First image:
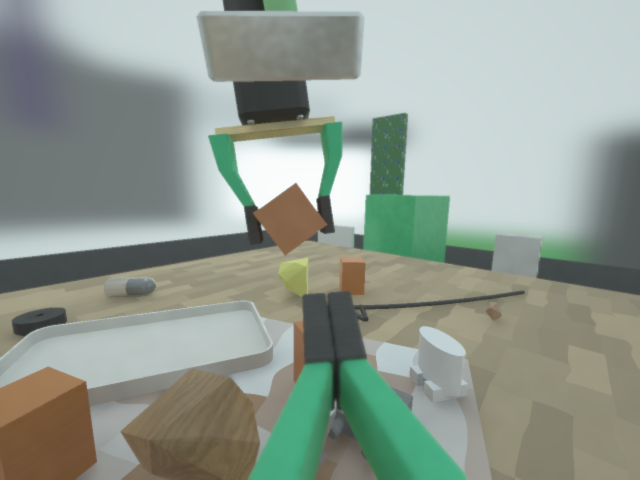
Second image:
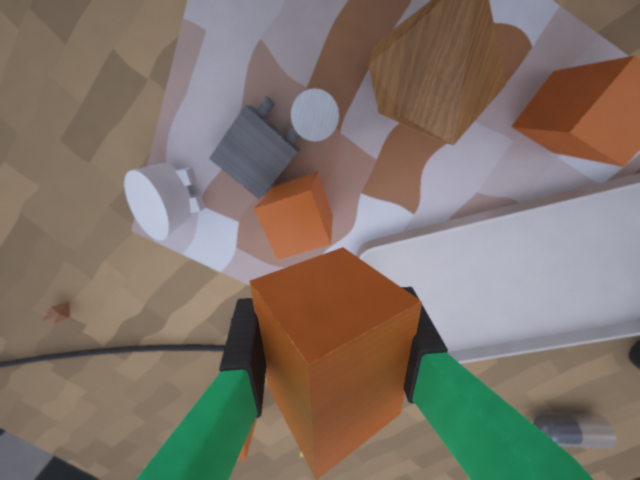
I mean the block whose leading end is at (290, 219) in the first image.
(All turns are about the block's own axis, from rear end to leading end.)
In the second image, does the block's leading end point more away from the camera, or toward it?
toward
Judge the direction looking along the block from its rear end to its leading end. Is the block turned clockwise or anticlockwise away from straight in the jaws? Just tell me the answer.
clockwise
